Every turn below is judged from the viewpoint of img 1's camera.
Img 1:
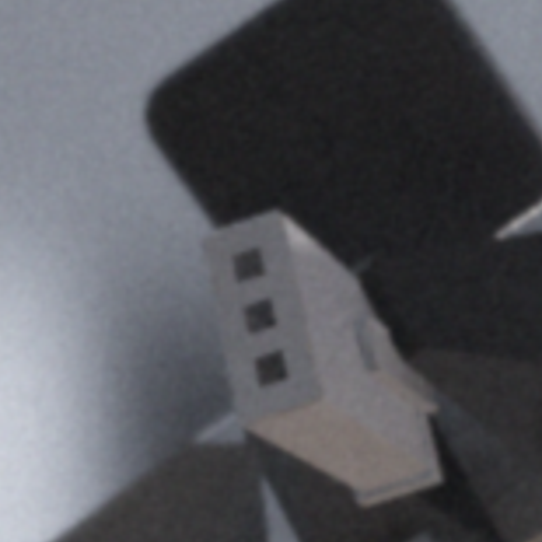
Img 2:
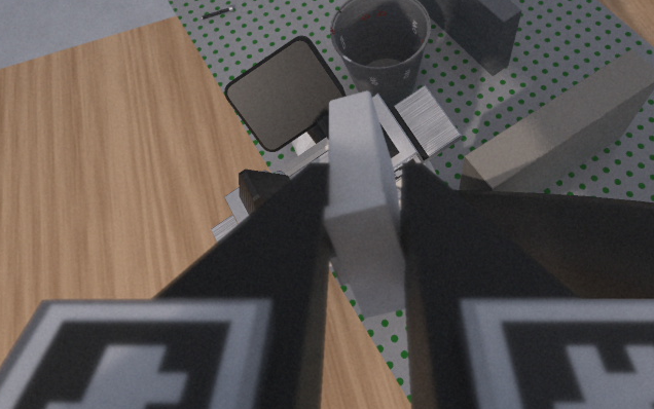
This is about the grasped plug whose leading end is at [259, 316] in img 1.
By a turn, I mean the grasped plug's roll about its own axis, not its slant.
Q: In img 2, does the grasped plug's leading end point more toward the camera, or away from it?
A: Away
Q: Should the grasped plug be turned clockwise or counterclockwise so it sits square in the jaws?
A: Counterclockwise
